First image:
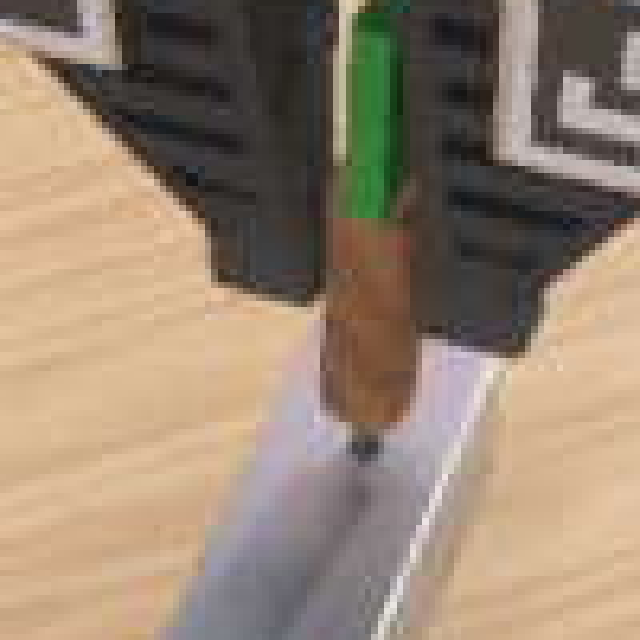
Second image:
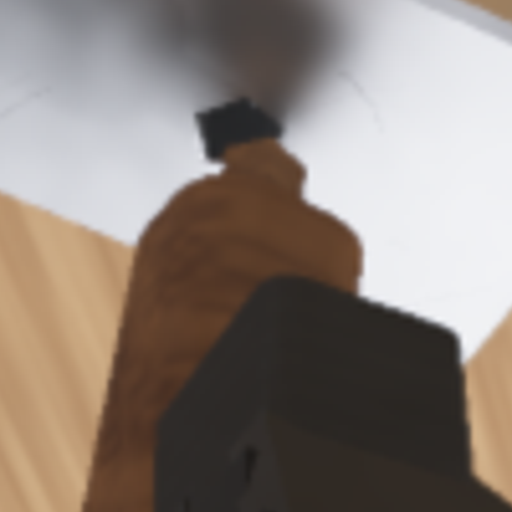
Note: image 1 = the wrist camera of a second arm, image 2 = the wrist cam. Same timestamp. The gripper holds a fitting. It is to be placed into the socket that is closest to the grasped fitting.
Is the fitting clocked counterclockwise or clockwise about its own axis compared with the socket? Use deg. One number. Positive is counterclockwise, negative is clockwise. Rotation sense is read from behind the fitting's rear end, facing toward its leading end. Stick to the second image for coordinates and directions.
-4
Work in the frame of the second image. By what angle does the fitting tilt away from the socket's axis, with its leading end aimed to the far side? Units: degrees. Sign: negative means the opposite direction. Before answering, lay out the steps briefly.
If it were straight, the fitting would be seen about 42° from end-on
It's seen about 47° from end-on
Its rear end leans 47 - 42 = 5° to the far side, so its leading end points to the near side
So: -5
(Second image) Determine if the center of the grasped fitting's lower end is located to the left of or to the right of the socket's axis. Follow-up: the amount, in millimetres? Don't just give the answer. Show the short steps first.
Leading end at [263, 165], socket at [237, 135]
Gap along the axis ≈ 1.4 mm
Pushed straight in, it lands at [266, 143]
Its miss has a component of 29.0 px right
Scale that way ≈ 23.07 px/mm
Offset = 29.0 / 23.07 = 1.3 mm
So: Right, 1.3 mm
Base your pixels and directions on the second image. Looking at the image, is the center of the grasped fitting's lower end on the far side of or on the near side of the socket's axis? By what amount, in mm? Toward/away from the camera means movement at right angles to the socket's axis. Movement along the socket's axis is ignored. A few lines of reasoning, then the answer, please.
The second image: leading end at [263, 165], socket at [237, 135]
The first image: leading end at [366, 426], socket at [365, 446]
Let g be the gap along the axis, d the offset away from the second image's camera, and s the offset to the right in the second image
s ≈ 1.3 mm
In the second image it looks 1.1 mm out along the axis: 0.66 g + 0.75 d - 0.01 s = 1.1
In the first image it looks 0.3 mm across the axis (right is positive): 1.0 d + 0.01 s = 0.3
Solving: g = 1.4 mm, d = 0.3 mm
So: Far side, 0.3 mm
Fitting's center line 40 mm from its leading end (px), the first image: [387, 101]
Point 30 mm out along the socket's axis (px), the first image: [347, 210]
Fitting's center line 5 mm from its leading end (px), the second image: [249, 253]
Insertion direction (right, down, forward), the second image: [0.07, -0.60, 0.80]
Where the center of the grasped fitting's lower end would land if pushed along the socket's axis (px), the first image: [367, 436]
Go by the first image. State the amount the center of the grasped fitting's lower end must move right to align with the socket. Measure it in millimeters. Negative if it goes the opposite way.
-0.3
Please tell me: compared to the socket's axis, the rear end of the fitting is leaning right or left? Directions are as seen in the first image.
Right
